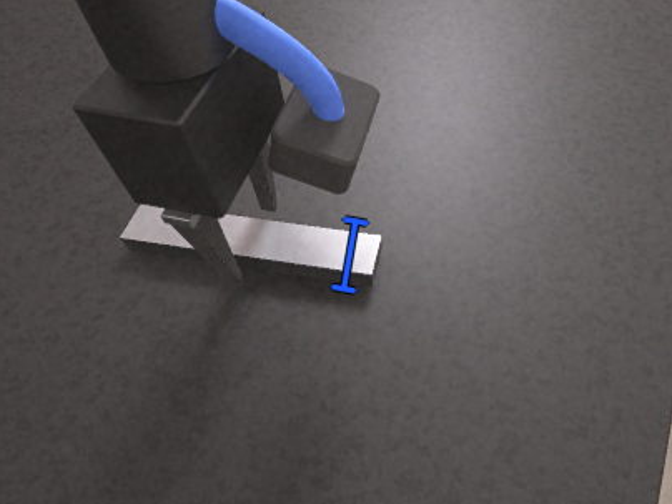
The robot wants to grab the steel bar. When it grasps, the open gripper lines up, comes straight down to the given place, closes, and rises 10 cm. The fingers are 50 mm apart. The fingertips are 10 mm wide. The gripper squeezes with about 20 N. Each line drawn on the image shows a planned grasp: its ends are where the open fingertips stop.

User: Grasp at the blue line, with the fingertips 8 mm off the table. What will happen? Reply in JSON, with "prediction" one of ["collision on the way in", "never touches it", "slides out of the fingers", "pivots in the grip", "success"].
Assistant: {"prediction": "pivots in the grip"}
